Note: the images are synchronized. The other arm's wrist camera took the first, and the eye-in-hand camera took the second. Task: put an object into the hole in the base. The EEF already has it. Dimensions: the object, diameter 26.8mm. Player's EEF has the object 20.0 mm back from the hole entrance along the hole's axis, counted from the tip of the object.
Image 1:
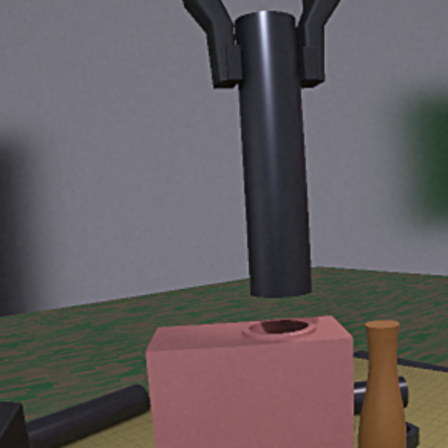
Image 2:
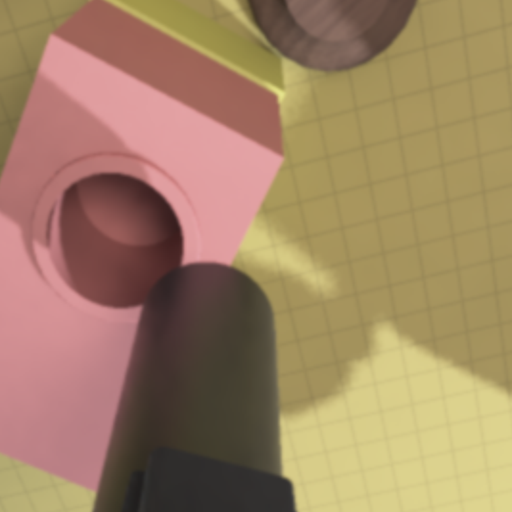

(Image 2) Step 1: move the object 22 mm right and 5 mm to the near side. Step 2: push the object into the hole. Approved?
Not yet. That move goes the wrong way. Move the object 22 mm left and 5 mm to the near side. Then guide it straight in.
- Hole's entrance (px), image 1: (278, 326)
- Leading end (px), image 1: (281, 292)
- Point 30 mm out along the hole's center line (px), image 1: (275, 263)
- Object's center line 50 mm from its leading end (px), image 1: (274, 175)
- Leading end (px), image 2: (207, 327)
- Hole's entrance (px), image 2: (115, 243)
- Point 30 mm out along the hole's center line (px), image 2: (95, 296)
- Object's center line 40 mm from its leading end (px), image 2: (198, 424)
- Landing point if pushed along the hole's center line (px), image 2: (211, 290)
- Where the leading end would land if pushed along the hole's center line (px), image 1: (283, 337)
